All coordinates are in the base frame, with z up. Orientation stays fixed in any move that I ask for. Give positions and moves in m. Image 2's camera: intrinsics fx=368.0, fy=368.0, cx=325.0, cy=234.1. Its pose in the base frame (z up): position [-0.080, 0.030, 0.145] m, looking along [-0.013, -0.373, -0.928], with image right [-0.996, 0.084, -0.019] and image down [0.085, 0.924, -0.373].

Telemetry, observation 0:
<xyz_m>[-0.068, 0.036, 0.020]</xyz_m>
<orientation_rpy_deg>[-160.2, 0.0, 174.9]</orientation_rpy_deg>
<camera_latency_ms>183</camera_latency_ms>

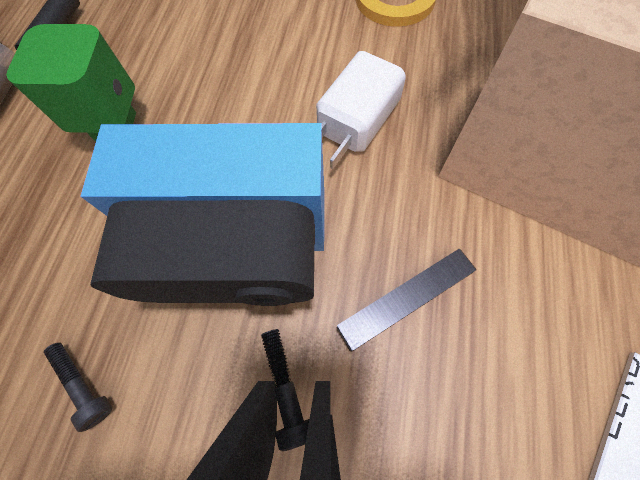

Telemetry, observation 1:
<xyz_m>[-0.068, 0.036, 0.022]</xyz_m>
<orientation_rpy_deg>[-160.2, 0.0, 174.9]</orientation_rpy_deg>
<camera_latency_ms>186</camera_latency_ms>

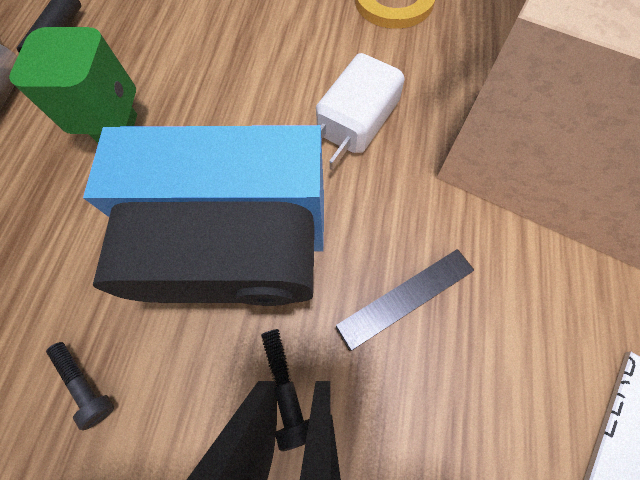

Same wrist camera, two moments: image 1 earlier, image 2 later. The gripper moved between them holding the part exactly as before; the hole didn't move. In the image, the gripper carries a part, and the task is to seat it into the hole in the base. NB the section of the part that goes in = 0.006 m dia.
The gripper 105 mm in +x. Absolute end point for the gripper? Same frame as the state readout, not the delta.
[0.037, 0.036, 0.022]

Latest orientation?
[-160.2, 0.0, 174.9]

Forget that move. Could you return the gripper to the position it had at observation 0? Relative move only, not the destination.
[0.000, 0.000, -0.002]
